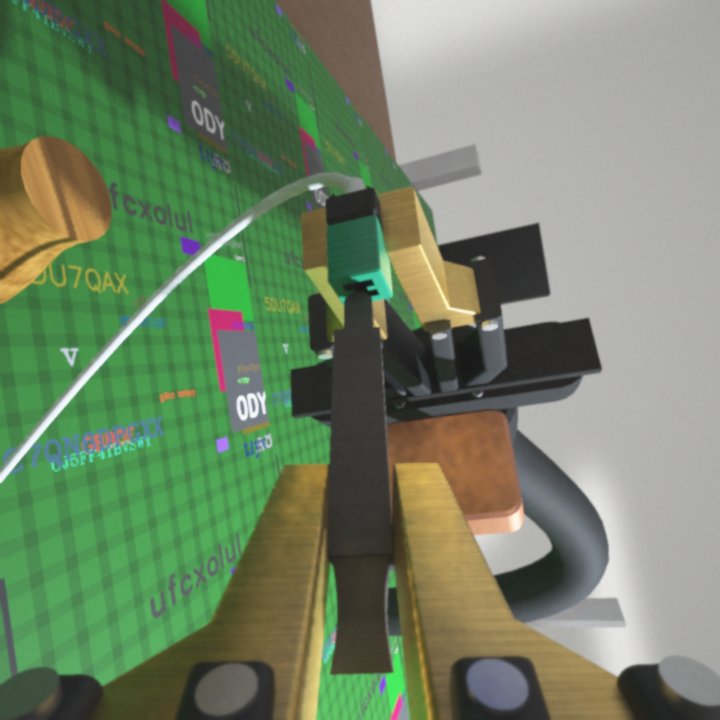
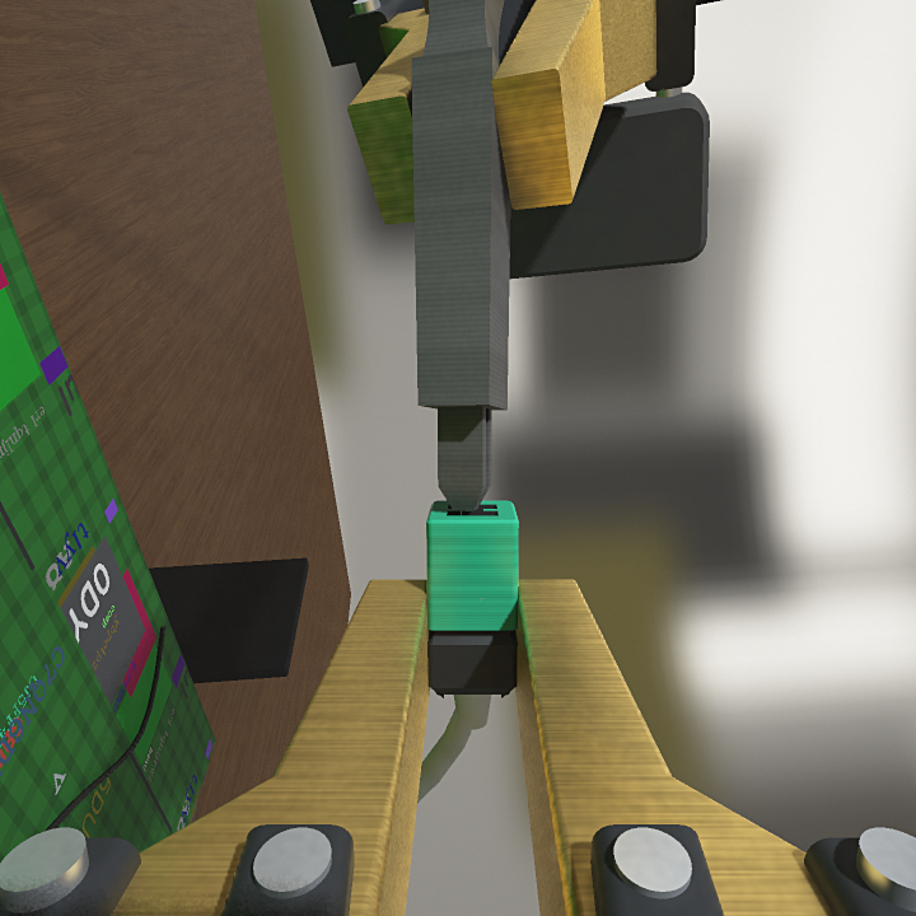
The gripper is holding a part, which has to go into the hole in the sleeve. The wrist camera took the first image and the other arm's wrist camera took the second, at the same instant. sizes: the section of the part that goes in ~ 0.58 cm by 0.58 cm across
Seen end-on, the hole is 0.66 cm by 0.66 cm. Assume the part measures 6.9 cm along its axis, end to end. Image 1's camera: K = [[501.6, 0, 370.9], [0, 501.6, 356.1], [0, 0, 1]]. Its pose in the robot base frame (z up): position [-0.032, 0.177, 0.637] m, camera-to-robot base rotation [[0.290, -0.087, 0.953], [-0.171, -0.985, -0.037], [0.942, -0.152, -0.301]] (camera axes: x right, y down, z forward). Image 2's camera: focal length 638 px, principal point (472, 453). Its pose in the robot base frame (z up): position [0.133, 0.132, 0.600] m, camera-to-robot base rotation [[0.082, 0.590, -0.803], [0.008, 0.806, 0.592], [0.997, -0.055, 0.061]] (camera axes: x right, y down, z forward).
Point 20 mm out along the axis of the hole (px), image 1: (366, 376)
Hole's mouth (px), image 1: (361, 290)
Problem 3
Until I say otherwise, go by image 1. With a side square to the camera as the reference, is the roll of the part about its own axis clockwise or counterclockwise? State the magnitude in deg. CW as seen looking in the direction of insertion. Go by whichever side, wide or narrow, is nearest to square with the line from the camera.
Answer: Counterclockwise, 4°
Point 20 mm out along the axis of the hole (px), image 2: (472, 356)
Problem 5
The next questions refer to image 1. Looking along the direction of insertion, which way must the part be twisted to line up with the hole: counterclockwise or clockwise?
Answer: counterclockwise
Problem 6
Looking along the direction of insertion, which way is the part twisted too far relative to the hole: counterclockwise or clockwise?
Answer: clockwise
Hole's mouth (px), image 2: (472, 509)
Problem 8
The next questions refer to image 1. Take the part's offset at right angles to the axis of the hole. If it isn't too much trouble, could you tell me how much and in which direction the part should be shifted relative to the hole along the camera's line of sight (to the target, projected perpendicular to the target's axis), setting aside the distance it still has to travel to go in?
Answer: 1.6 mm toward the camera
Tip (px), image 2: (465, 510)
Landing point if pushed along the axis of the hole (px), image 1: (359, 294)
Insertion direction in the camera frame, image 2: [0.00, 0.99, 0.14]
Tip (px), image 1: (359, 295)
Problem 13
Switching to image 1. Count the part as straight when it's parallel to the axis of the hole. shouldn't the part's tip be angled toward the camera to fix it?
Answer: yes
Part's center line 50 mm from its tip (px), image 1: (362, 535)
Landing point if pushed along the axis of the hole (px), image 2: (465, 512)
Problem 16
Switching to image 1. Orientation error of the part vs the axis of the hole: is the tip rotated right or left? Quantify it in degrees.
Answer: Right, 2°
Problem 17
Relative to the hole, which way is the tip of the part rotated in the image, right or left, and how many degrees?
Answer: Right, 2 degrees
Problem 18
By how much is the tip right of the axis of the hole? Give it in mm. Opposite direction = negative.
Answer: -0.5
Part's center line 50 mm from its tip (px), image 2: (465, 120)
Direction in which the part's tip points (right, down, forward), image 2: [0.00, 1.00, 0.02]
